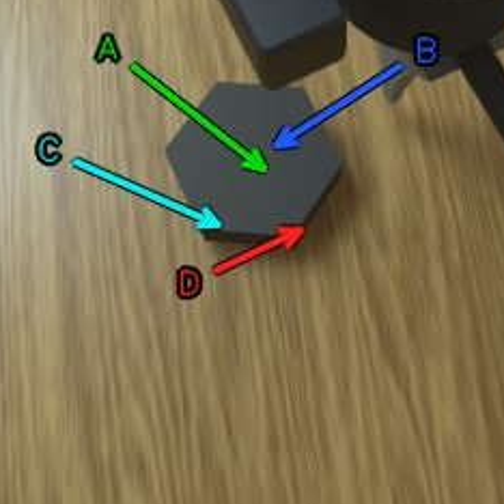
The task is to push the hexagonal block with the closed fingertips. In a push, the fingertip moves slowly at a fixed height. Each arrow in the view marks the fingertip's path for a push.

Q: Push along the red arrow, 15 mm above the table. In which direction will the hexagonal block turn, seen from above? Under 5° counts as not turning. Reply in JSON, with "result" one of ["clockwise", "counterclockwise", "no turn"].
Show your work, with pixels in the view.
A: The push goes from (215, 270) to (299, 230).
In the view, it goes mostly right.
The center of mass is at (254, 163). Projected to the push's height, it's at (253, 159).
The push's line passes below the center of mass.
Pushing right, below the center of mass, turns it counterclockwise.
Answer: {"result": "counterclockwise"}
